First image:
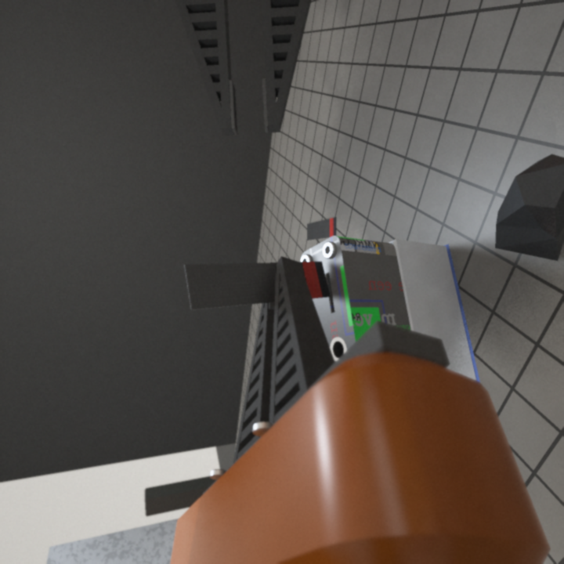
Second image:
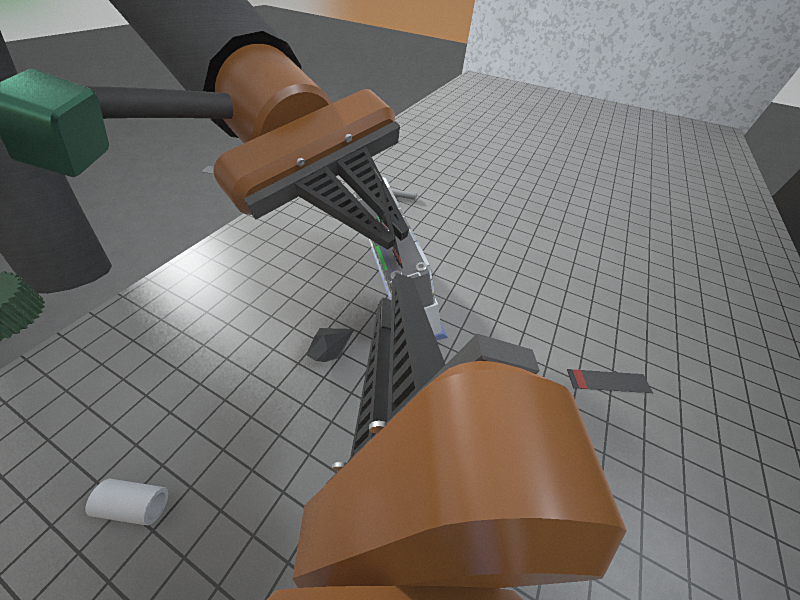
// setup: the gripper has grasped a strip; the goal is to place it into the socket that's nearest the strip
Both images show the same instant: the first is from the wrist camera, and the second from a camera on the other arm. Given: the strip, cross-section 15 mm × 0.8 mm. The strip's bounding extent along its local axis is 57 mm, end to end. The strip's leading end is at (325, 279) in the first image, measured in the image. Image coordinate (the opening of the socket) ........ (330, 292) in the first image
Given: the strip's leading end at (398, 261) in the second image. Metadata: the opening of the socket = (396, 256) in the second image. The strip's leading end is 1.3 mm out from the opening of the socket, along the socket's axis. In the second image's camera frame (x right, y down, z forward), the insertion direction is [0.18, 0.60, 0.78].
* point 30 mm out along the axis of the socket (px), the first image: (265, 290)
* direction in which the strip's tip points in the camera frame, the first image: [0.83, -0.05, 0.55]
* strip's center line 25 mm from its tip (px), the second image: (390, 227)
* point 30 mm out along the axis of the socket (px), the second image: (387, 219)
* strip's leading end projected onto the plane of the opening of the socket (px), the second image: (398, 262)
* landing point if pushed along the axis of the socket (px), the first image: (328, 279)
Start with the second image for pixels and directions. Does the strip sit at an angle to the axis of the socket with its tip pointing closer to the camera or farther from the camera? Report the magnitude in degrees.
5° closer
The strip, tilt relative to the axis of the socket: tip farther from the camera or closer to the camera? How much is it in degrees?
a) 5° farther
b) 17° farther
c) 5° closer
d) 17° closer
c
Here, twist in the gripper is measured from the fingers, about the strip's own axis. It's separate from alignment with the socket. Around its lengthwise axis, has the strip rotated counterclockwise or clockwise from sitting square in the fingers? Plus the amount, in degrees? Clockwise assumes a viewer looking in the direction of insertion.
22° clockwise
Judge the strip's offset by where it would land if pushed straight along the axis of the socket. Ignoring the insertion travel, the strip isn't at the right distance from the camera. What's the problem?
It's too close to the camera.
